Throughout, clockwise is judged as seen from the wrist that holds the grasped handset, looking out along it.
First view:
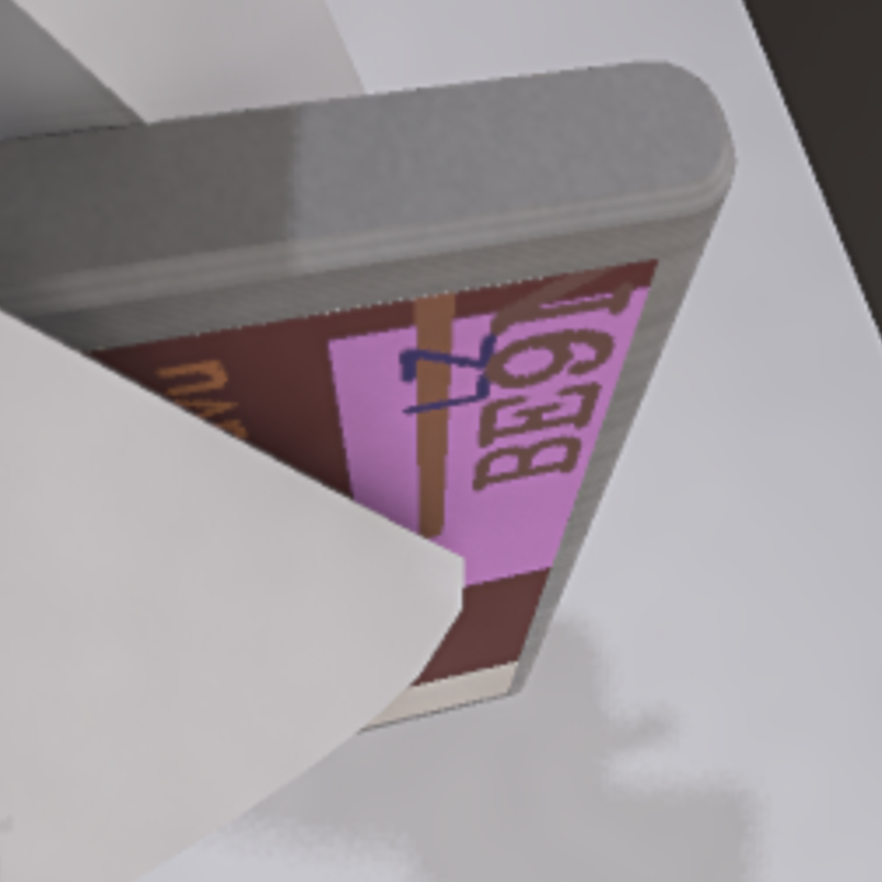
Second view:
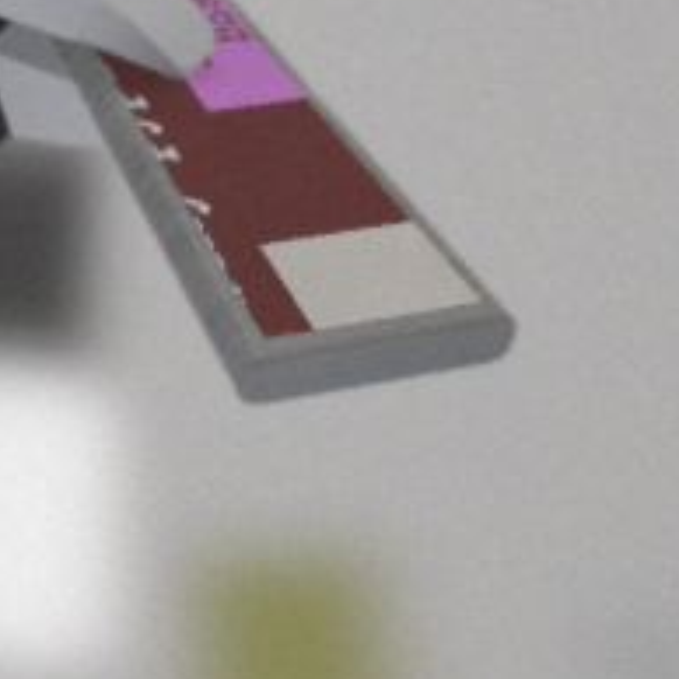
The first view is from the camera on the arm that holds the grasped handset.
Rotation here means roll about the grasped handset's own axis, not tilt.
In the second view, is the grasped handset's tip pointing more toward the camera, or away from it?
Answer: Toward
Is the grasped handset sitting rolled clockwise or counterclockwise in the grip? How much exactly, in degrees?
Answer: 15.5° counterclockwise
